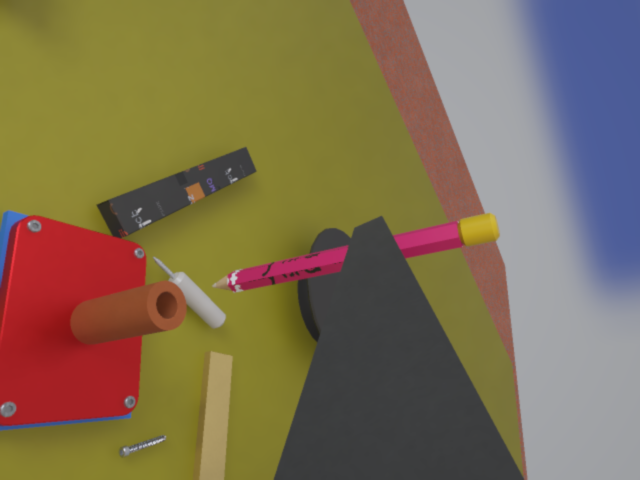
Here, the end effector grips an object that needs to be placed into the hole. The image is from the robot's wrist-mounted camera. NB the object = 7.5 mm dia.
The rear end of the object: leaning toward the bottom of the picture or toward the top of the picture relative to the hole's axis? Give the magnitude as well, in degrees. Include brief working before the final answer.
Leading end at (213, 286)
50 mm back along its center line: (342, 258)
If it were straight, that would be at (338, 256)
The difference has a component of 3.0 px toward the bottom of the picture
At about 3.37 px/mm, that's 3.0 / 3.37 = 0.9 mm
Its rear end leans asin(0.9 / 50) = 1° that way, so its leading end points toward the top of the picture
Answer: 1° down
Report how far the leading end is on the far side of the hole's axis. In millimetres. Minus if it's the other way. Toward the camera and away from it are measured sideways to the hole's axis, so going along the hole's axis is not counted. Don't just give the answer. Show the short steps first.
Leading end at (213, 286), hole at (167, 305)
Gap along the axis ≈ 25.7 mm
Pushed straight in, it lands at (162, 298)
Its miss has a component of 4.0 px to the near side
Scale that way ≈ 2.11 px/mm
Offset = 4.0 / 2.11 = 1.9 mm
Answer: -1.9
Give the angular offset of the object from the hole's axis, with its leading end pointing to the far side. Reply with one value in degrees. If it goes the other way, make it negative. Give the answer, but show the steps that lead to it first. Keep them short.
If it were straight, the object would be seen about 48° from end-on
It's seen about 50° from end-on
Its rear end leans 50 - 48 = 2° to the far side, so its leading end points to the near side
Answer: -2
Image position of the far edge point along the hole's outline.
(177, 302)
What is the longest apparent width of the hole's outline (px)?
27
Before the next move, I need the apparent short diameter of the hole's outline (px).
21
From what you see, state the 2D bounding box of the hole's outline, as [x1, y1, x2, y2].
[156, 291, 178, 318]
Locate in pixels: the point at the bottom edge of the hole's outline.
(170, 318)
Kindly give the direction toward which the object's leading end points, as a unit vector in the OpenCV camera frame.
[-0.88, 0.21, 0.43]
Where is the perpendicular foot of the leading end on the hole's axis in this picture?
(218, 293)
